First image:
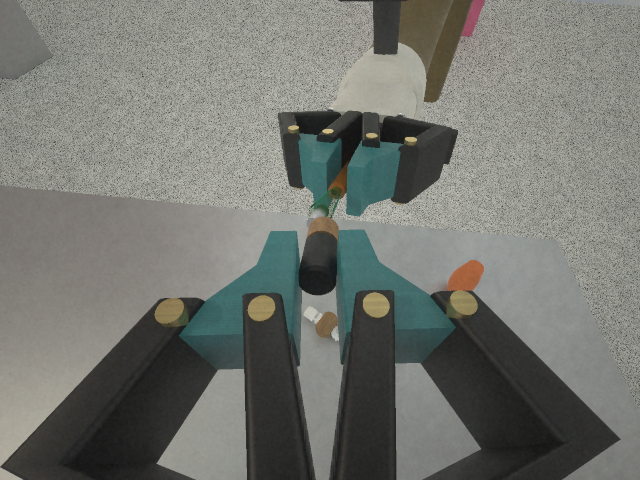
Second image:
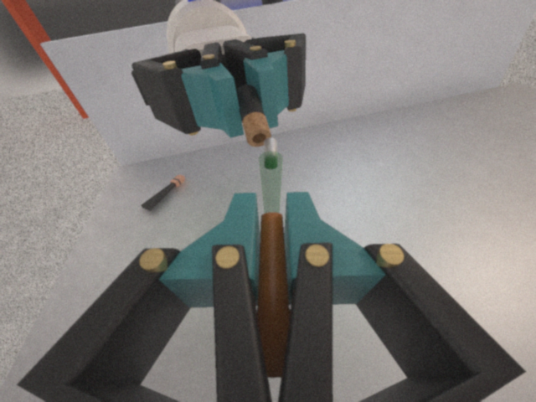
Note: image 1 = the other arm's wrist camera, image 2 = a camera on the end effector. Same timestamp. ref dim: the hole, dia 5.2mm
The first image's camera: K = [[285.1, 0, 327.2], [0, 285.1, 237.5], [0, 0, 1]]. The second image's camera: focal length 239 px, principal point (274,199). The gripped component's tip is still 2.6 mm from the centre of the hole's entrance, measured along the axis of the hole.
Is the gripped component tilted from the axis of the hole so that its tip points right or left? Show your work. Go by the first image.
Tip at (312,224)
30 mm back along its center line: (337,189)
If it were straight, that would be at (320,187)
The difference has a component of 17.4 px right
At about 2.54 px/mm, that's 17.4 / 2.54 = 6.9 mm
Its rear end leans asin(6.9 / 30) = 13° that way, so its tip points left
So: left
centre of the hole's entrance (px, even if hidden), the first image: (323,230)
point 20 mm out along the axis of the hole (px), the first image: (327,201)
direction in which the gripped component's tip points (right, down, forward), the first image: [-0.28, 0.49, -0.83]
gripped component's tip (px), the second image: (270,141)
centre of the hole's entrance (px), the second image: (259,138)
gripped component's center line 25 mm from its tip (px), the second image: (271,206)
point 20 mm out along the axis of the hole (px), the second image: (273,185)
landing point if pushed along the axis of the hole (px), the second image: (268,136)
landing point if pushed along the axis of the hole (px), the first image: (311,228)
